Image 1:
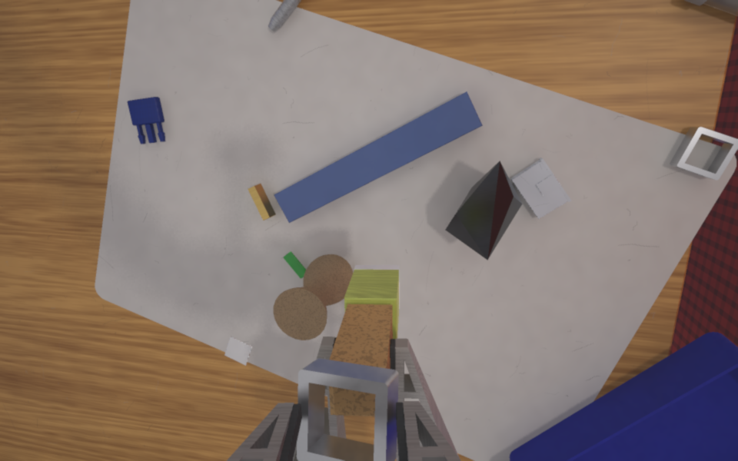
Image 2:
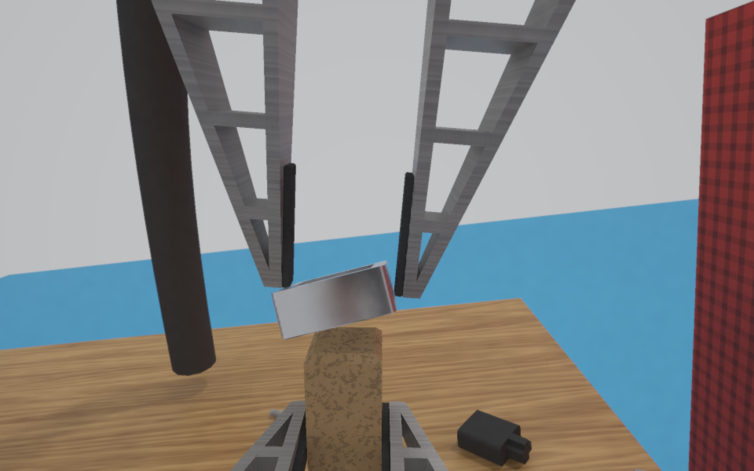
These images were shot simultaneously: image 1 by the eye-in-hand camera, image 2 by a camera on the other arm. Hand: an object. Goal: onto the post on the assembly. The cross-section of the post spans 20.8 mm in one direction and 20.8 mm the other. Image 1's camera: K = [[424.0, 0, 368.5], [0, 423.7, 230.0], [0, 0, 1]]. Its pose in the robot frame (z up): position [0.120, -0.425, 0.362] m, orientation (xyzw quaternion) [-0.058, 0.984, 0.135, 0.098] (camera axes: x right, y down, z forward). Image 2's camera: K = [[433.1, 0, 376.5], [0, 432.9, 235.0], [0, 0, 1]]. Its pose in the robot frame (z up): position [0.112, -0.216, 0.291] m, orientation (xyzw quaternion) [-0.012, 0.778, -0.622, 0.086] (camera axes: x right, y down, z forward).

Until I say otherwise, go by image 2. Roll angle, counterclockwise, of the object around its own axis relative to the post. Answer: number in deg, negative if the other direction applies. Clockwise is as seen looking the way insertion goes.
0

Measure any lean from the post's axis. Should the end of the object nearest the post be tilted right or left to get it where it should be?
left

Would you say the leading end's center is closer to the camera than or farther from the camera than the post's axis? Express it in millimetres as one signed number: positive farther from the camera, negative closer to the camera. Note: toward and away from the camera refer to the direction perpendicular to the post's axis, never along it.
0.0

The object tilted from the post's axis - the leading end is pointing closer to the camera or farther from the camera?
Closer

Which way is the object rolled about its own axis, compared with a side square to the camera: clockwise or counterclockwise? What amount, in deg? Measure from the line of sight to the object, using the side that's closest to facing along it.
9° clockwise
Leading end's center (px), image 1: (354, 407)
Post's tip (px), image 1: (357, 394)
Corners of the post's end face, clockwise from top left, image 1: (332, 372), (380, 374), (381, 416), (334, 414)
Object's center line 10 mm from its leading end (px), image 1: (343, 420)
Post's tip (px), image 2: (345, 339)
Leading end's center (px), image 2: (345, 316)
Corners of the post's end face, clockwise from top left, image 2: (320, 327), (375, 327), (374, 353), (312, 353)
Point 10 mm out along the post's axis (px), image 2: (345, 306)
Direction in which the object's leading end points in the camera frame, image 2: [0.24, 0.97, -0.03]
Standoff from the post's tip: 6.9 mm
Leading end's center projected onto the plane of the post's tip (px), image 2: (345, 339)
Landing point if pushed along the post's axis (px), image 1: (357, 394)

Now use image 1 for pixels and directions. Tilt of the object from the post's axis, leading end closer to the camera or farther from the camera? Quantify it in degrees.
11° farther

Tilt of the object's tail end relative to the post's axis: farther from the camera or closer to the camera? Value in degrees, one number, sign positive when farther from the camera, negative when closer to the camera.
-11
